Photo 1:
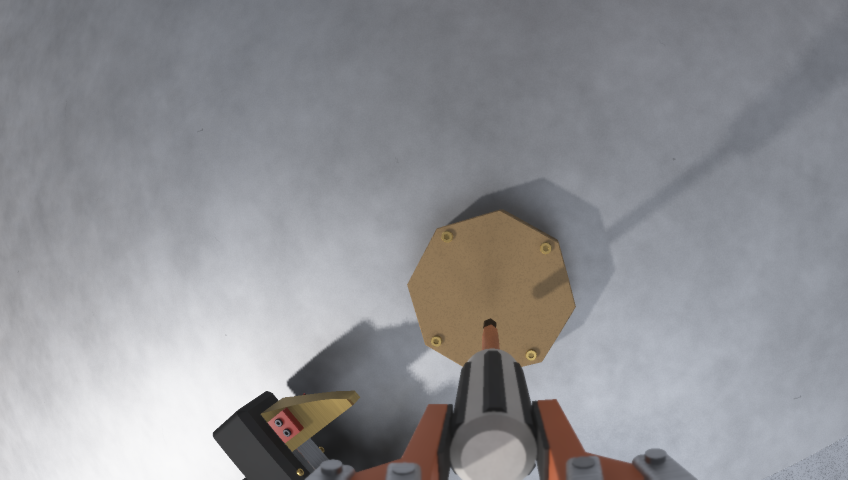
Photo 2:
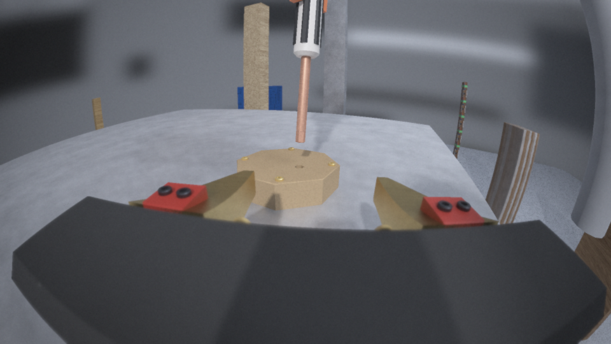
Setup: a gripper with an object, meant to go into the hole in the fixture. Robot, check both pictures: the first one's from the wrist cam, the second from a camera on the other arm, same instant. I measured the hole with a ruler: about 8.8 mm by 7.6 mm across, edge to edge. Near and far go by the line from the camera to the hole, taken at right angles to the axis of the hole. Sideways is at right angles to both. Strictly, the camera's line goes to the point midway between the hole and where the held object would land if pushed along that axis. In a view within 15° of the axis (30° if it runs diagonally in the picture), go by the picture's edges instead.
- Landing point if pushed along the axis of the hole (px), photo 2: (299, 165)
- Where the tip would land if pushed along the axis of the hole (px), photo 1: (494, 322)
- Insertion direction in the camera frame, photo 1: [0.24, -0.07, 0.97]
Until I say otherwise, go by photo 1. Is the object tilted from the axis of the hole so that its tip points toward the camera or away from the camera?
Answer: Away
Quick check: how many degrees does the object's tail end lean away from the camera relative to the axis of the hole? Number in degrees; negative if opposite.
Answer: -4.6
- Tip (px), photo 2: (300, 142)
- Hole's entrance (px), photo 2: (299, 166)
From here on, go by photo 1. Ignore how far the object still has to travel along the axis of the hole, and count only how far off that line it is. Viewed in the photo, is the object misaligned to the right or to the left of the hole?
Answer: Right
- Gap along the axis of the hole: 21.7 mm
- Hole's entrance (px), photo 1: (489, 325)
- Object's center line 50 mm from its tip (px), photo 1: (491, 356)
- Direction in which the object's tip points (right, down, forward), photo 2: [-0.07, 0.97, 0.25]
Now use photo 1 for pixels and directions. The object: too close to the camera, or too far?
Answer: Too close
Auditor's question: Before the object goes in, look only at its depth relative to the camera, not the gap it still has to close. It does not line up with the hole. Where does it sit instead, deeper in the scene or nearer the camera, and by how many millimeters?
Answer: Nearer the camera, 2.7 mm
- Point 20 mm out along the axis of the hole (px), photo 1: (485, 334)
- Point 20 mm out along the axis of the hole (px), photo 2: (299, 144)
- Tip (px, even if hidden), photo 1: (490, 331)
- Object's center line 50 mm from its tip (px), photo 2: (304, 84)
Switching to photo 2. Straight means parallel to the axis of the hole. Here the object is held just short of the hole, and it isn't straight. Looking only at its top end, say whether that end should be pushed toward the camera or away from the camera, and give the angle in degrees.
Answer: Toward the camera, 6.3°
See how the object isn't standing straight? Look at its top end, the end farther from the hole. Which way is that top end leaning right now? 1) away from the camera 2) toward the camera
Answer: 1
